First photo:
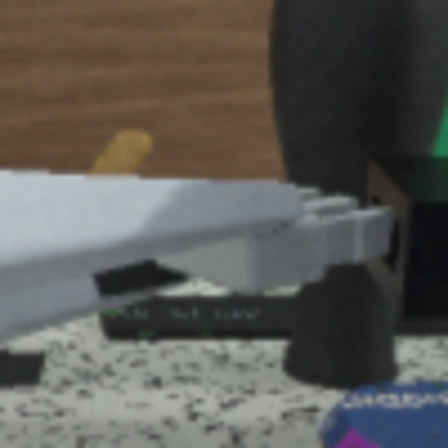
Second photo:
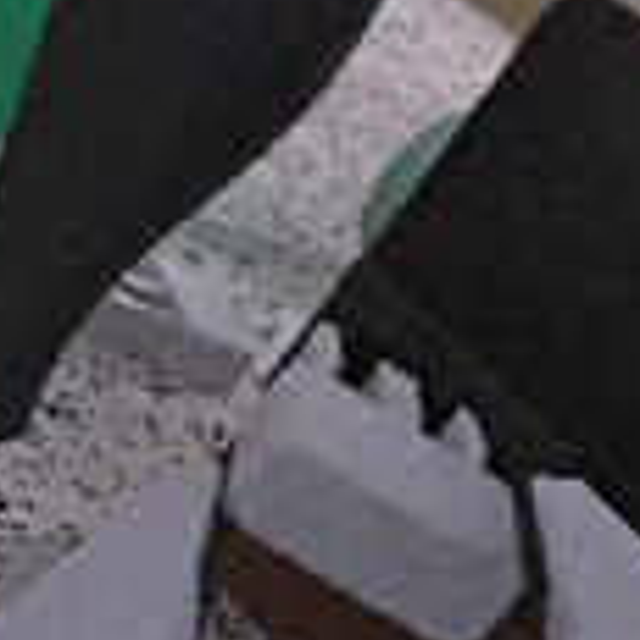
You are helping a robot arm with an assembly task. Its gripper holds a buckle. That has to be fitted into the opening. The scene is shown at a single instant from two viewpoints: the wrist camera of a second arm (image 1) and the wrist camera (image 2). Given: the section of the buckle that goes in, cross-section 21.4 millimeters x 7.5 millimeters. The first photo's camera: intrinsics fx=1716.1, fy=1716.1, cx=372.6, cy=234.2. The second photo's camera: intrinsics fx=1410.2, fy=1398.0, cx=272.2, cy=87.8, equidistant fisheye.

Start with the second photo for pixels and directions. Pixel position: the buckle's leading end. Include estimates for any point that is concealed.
(379, 398)

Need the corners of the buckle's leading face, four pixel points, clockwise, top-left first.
(321, 320), (477, 418), (435, 472), (280, 377)

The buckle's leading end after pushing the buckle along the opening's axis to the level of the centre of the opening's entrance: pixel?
(403, 397)

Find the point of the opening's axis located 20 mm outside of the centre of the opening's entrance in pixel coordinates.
(314, 429)

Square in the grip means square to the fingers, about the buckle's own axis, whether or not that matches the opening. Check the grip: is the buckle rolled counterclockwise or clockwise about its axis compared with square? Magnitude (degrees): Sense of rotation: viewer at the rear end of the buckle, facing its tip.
clockwise, 32 degrees

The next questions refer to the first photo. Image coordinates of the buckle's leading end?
(349, 219)

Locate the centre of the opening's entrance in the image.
(384, 233)

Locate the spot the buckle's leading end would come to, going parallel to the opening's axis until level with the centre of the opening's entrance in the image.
(382, 220)

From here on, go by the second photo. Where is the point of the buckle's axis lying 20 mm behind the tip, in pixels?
(377, 482)

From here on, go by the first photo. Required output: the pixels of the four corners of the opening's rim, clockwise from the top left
(372, 191), (400, 225), (396, 278), (369, 240)

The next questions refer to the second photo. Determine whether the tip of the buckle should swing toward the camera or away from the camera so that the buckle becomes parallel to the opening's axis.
toward

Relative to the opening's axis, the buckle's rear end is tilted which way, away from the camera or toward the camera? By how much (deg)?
toward, 25 degrees

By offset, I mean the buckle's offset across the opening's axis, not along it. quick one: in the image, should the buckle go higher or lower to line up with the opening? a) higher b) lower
b

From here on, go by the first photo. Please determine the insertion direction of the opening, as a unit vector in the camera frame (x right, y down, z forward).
[0.98, 0.02, 0.20]

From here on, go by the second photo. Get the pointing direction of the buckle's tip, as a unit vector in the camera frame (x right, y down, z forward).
[0.08, -0.17, 0.98]

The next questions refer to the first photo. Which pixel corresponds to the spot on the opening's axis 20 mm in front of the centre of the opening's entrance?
(264, 231)

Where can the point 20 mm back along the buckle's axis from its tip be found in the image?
(259, 236)

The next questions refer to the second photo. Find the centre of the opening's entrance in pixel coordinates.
(408, 422)

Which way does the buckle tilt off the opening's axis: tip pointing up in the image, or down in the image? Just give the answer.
up

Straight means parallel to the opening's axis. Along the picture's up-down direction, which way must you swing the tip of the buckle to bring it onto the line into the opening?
Downward

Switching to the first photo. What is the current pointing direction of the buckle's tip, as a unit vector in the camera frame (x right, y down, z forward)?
[0.71, -0.14, 0.69]
